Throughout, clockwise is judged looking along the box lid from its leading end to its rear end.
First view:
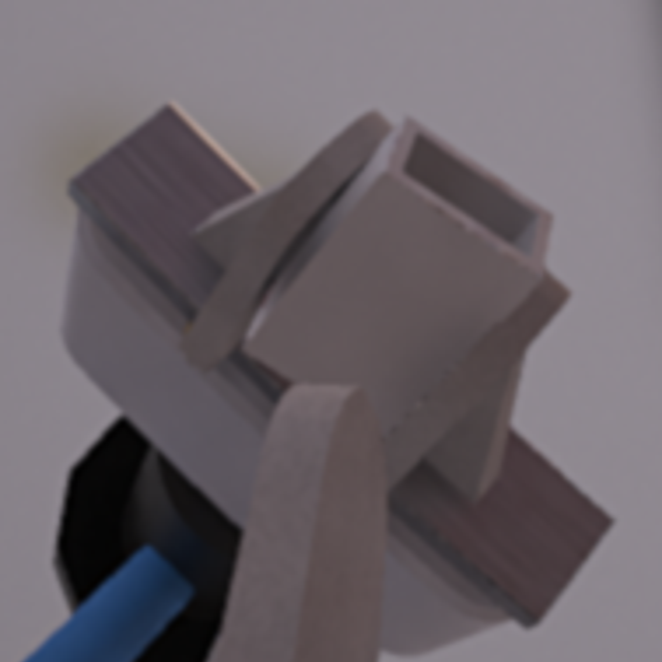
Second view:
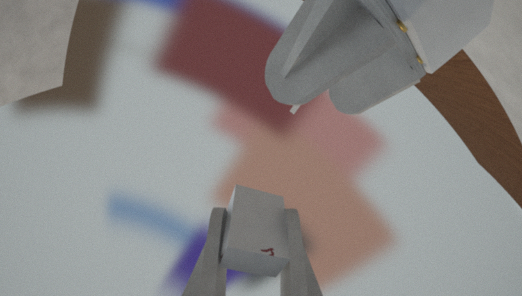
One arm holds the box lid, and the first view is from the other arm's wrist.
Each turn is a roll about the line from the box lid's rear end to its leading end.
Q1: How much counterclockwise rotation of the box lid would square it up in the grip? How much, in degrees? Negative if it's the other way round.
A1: -18
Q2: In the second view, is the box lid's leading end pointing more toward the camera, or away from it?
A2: away
